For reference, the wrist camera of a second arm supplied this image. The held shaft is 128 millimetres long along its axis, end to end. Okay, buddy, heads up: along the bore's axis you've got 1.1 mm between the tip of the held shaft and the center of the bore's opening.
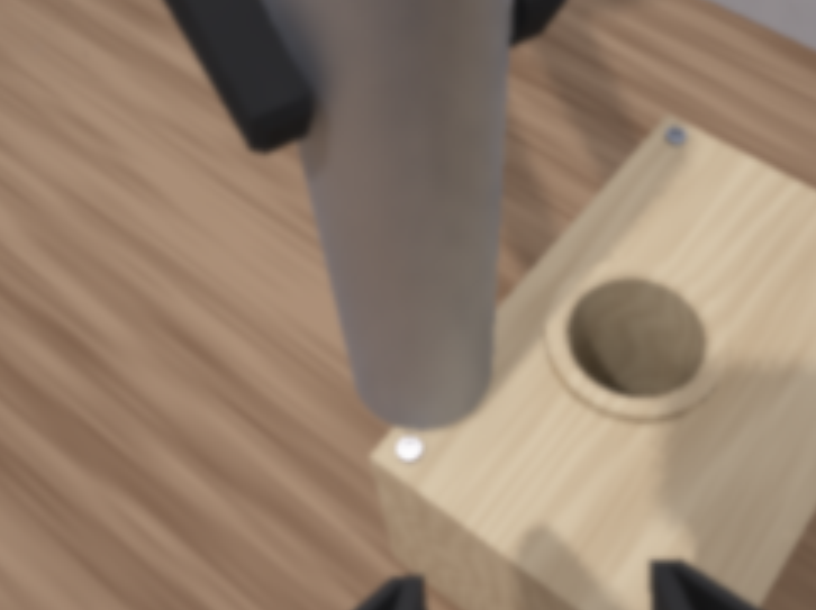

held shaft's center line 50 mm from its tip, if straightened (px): (408, 207)
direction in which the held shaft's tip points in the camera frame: [0.00, 0.51, 0.86]
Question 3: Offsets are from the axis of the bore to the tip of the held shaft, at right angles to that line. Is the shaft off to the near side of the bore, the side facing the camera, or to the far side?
near
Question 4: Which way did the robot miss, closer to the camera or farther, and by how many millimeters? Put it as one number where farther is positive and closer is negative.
-14.5 mm
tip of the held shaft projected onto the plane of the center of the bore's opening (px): (422, 369)
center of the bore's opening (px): (637, 333)
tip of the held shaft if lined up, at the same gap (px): (638, 330)
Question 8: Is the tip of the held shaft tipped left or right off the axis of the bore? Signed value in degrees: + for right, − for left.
0
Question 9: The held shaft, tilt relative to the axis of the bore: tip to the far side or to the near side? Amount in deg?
0°
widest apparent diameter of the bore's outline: 141 px
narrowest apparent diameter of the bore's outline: 117 px
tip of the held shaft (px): (422, 366)
